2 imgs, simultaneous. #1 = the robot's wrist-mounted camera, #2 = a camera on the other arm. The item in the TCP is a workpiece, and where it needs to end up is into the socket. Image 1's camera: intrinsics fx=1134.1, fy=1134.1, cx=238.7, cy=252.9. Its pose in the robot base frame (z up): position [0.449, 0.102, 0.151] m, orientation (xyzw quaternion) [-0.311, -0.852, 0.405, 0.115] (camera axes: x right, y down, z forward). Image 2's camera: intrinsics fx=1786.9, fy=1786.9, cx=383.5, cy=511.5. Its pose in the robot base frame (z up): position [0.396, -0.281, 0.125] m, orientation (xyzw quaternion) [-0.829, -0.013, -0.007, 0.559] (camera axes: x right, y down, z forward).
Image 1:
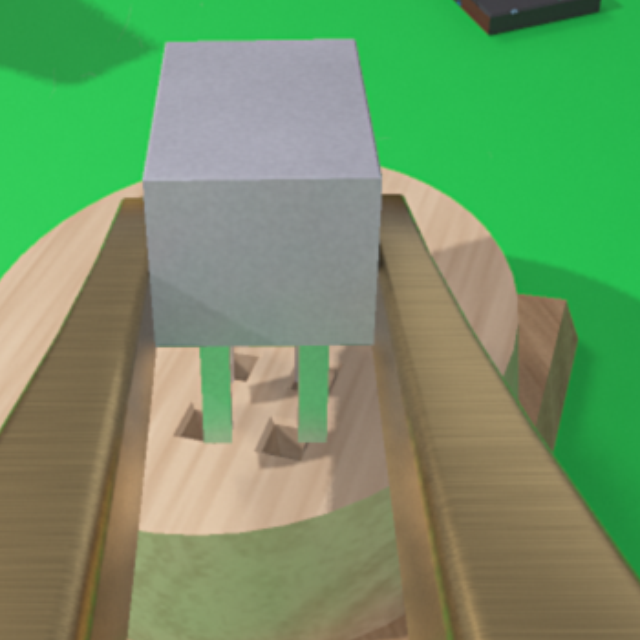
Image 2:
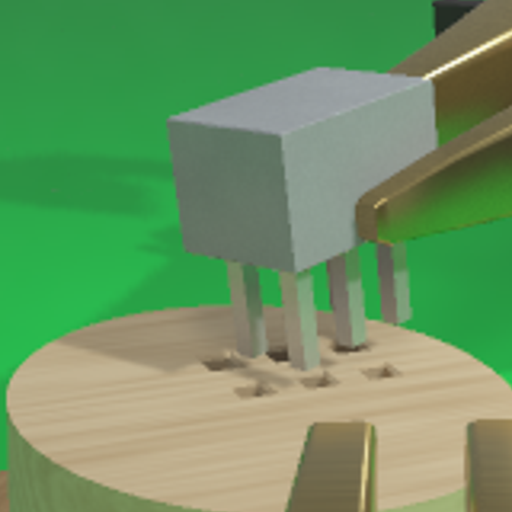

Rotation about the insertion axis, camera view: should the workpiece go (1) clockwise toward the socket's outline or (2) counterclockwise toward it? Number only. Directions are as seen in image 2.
1
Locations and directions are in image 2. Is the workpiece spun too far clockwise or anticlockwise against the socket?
anticlockwise
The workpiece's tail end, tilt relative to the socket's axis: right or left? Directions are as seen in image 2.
left
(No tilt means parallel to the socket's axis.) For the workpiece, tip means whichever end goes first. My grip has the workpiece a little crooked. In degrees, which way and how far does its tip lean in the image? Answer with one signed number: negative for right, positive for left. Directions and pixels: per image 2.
-9°
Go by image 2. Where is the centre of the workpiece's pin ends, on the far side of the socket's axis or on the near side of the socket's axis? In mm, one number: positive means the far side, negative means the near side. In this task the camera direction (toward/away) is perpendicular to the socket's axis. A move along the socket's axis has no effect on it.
+3.5
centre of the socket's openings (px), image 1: [273, 369]
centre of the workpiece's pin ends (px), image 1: [264, 374]
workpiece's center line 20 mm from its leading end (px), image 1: [263, 252]
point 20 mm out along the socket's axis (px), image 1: [253, 261]
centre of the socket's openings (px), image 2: [300, 366]
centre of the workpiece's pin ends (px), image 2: [325, 336]
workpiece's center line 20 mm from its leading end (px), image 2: [314, 224]
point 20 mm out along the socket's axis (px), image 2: [306, 255]
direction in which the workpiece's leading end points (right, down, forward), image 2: [0.08, 0.89, 0.44]
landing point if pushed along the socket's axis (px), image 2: [324, 359]
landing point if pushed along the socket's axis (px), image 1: [268, 396]
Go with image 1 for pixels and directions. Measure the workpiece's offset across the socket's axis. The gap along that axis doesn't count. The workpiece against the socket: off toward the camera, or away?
toward the camera
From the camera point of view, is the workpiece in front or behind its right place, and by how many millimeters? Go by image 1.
In front, 5.2 mm
